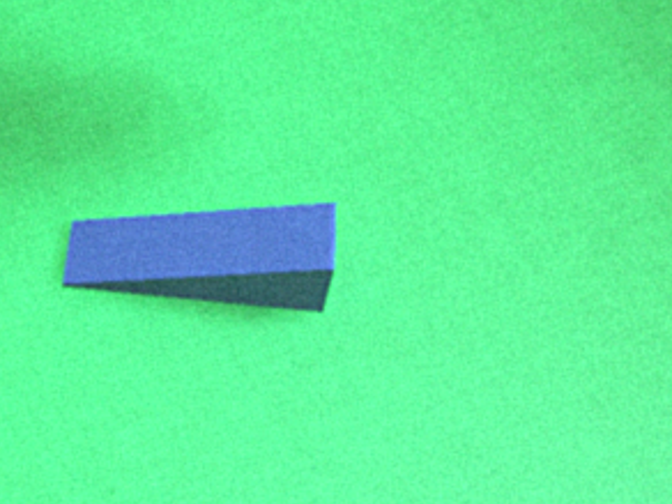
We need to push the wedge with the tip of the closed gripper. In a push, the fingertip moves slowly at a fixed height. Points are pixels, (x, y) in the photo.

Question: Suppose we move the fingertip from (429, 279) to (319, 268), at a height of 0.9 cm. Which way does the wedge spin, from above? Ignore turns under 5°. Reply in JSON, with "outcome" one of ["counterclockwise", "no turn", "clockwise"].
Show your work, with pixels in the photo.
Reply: In the photo, it goes mostly left.
The center of mass is at (233, 256). Projected to the push's height, it's at (232, 260).
The push's line passes through the center of mass.
Pushing left, through the center of mass, slides it with almost no turn.
Answer: {"outcome": "no turn"}
